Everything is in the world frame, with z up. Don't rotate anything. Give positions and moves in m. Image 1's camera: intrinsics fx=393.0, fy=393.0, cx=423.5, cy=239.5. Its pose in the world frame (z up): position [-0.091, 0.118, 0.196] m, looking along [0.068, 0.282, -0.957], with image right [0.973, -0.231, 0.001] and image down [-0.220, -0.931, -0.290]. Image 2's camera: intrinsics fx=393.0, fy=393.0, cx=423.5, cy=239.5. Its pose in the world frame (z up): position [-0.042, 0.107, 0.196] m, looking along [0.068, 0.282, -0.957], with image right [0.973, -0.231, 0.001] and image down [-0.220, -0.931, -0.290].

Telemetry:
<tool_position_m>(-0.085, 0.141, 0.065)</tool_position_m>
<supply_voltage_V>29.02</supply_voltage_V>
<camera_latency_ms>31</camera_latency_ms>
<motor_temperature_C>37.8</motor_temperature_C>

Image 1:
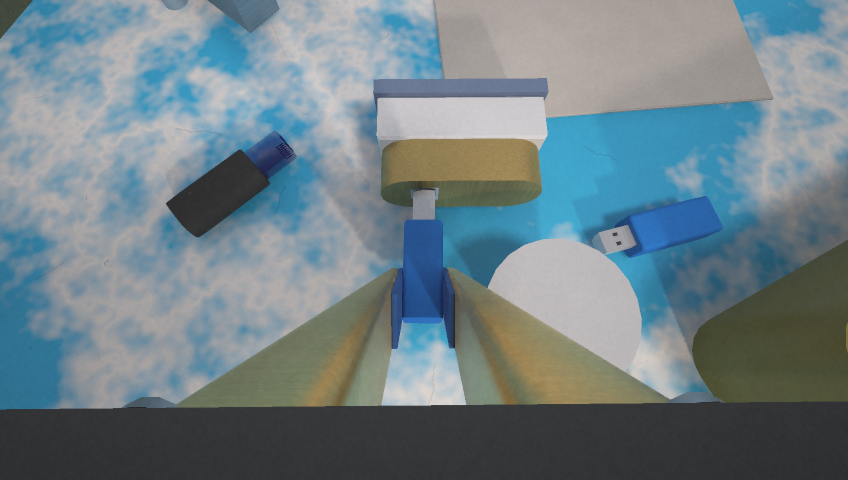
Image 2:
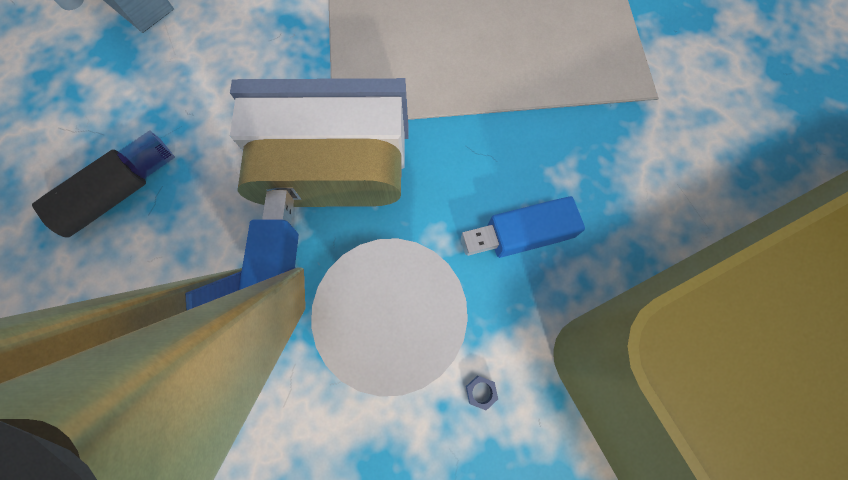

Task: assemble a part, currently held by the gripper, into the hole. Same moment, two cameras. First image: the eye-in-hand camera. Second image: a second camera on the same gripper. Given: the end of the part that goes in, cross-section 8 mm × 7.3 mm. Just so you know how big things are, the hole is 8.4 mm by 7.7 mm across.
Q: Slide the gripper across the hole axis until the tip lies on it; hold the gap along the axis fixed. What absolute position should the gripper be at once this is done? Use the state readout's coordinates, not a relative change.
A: (-0.085, 0.141, 0.062)
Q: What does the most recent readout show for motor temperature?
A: 37.8 C
